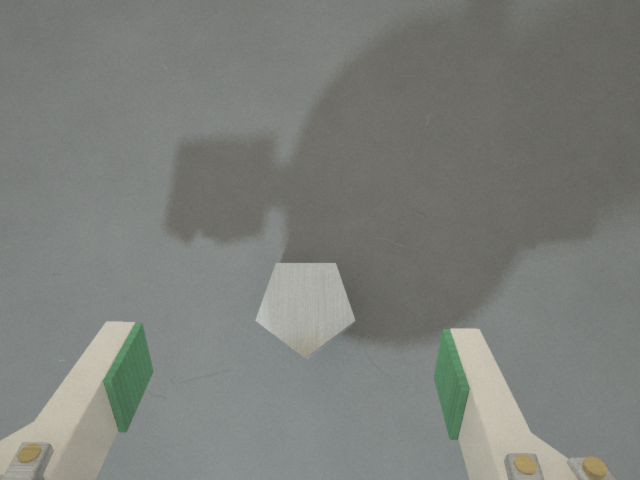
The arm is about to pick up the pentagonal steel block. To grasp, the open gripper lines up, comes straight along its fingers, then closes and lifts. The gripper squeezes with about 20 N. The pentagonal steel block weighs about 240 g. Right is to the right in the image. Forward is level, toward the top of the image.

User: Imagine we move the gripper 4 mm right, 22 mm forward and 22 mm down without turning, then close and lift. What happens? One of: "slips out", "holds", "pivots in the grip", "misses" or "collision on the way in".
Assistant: misses
